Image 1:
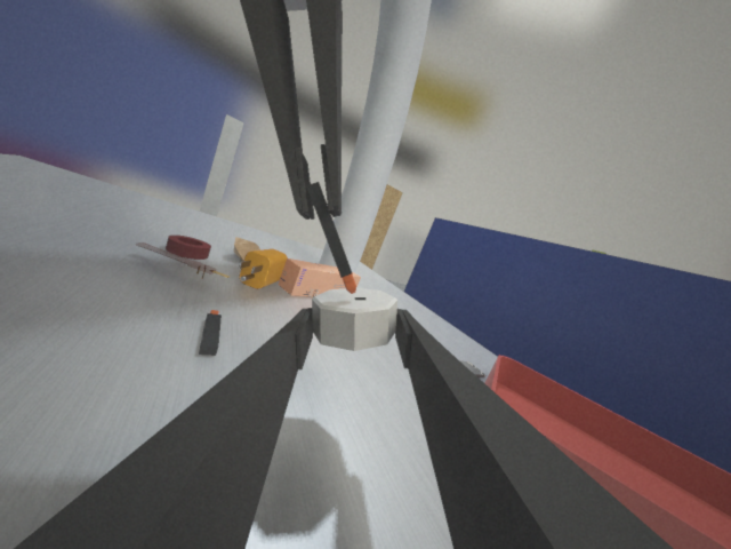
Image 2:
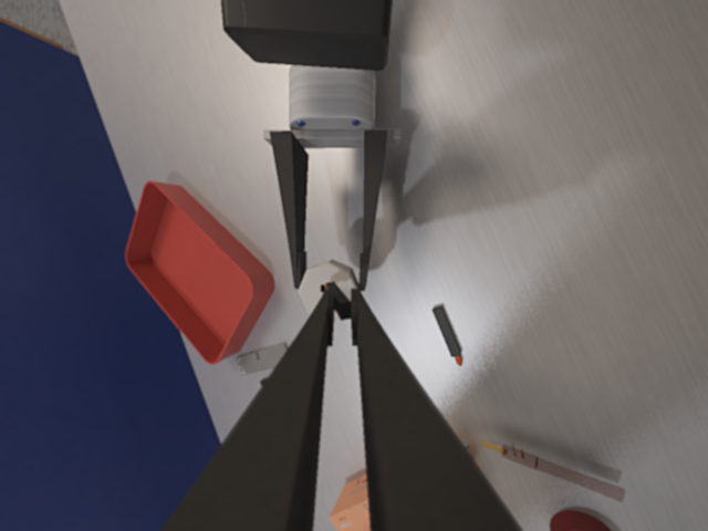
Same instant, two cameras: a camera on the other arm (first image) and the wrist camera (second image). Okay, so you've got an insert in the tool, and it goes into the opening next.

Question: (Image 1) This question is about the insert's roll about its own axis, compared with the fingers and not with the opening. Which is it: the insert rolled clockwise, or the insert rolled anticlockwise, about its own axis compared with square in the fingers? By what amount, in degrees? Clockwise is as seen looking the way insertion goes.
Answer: Unclear from this view: probably between 2.0° clockwise and 34.0° anticlockwise. I'd look again from closer, or from another side.
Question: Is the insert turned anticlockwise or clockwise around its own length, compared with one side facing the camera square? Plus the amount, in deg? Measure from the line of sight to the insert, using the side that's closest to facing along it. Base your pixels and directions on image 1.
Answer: Can't tell exactly from this view: somewhere between 6.0° clockwise and 43.0° anticlockwise. I'd look again from closer, or from another side.
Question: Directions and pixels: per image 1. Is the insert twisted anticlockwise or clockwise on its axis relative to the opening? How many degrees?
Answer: Can't tell exactly from this view: probably between 27.0° clockwise and 9.0° anticlockwise. A closer look or another angle would help.
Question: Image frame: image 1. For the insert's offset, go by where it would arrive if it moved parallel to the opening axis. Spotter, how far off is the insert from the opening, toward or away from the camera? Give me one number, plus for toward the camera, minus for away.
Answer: +3.3 mm
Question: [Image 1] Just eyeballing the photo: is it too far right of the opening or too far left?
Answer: It's too far left.
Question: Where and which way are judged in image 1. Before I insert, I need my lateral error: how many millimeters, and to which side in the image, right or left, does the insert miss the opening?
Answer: 3.3 mm, left
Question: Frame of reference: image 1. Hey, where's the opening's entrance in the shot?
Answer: (360, 298)
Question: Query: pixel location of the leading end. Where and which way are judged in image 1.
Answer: (353, 292)
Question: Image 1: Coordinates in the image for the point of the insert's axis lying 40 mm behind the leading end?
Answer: (321, 206)
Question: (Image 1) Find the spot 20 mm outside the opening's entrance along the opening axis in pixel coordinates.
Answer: (361, 255)
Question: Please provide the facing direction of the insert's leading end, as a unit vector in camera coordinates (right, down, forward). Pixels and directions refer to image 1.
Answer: [0.33, 0.93, 0.17]
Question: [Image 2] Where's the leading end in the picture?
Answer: (328, 285)
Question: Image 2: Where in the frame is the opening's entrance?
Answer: (324, 288)
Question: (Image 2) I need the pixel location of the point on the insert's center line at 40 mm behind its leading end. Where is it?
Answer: (341, 305)
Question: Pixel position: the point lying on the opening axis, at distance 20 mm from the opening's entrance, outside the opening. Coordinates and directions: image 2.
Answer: (316, 297)
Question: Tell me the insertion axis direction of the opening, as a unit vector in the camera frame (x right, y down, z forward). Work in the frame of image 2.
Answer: [0.07, -0.15, 0.99]
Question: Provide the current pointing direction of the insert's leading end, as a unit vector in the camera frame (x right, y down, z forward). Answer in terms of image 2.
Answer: [-0.29, -0.16, 0.94]
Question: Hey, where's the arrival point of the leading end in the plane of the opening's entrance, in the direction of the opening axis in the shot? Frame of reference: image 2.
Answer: (329, 283)
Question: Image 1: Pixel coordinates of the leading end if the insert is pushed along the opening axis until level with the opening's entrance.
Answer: (353, 300)
